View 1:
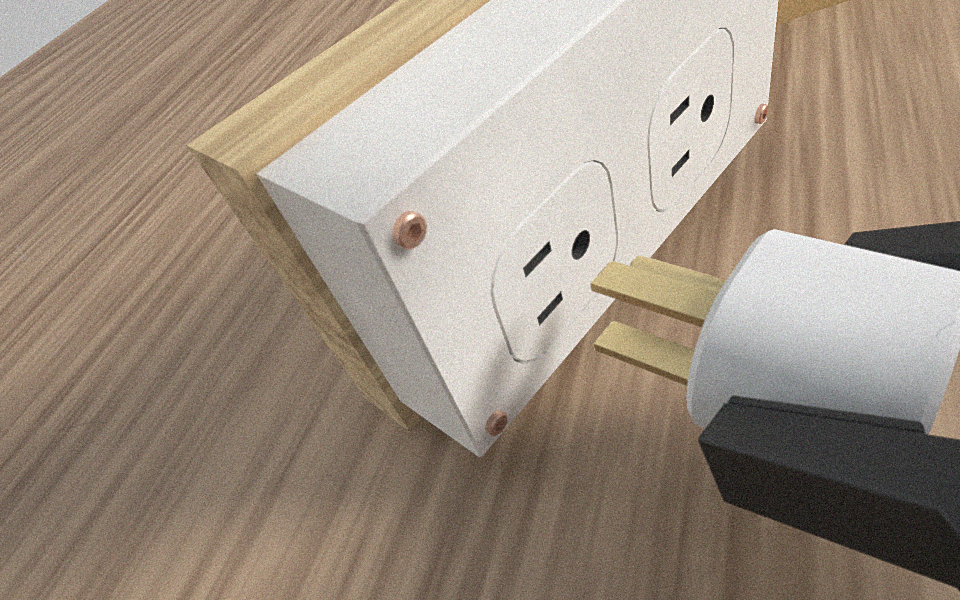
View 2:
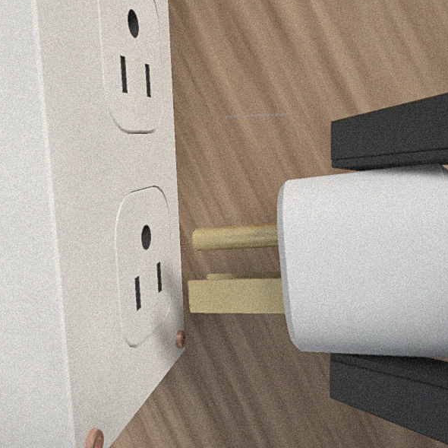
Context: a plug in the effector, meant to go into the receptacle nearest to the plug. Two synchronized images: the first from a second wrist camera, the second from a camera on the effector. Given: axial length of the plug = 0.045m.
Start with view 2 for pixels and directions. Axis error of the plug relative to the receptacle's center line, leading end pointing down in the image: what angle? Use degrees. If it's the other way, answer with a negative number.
5
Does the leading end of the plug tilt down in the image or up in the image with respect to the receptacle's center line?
down
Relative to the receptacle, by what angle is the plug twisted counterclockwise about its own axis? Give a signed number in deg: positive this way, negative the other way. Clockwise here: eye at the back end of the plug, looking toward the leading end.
-9
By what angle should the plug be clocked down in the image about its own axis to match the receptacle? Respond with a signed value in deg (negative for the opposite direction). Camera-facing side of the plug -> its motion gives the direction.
9
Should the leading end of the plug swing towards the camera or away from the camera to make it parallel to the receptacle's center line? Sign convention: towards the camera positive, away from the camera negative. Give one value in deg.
2
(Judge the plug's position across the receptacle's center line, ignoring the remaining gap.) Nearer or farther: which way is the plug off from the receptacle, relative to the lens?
Nearer
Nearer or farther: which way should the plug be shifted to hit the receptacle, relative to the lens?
Farther
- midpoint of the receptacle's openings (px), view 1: [561, 265]
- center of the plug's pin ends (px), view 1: [616, 287]
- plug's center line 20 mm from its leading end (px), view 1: [738, 326]
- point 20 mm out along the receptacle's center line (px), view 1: [662, 308]
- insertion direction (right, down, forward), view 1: [-0.73, -0.37, 0.58]
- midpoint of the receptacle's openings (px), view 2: [147, 262]
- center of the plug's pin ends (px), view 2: [197, 267]
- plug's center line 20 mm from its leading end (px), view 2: [297, 263]
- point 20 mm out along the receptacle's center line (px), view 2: [237, 267]
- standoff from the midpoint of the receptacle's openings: 11.6 mm
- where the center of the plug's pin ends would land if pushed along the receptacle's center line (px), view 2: [146, 265]
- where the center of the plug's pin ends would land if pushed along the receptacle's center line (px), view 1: [560, 264]
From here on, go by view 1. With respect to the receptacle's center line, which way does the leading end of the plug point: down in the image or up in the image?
down
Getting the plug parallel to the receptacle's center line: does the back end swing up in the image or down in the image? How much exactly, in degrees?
5° down
